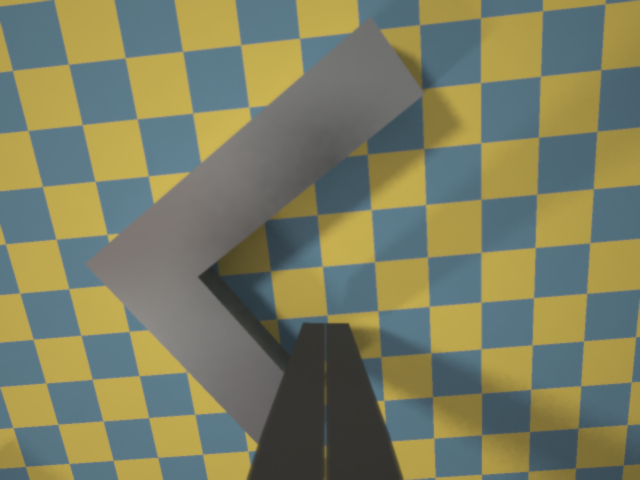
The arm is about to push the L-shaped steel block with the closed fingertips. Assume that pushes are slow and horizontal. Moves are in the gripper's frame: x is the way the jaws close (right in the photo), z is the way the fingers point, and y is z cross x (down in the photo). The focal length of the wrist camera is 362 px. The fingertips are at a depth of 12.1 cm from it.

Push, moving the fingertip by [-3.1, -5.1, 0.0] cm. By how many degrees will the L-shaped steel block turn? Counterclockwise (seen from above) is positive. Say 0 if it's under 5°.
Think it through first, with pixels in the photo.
The push goes from [325, 337] to [224, 181].
In the photo, it goes mostly up.
The center of mass is at [243, 246].
The push's line passes right of the center of mass.
Pushing up, right of the center of mass, turns it counterclockwise.
Answer: 6

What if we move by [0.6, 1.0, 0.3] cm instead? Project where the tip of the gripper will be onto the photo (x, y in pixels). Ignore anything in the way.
[343, 359]

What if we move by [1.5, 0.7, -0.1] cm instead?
[371, 358]
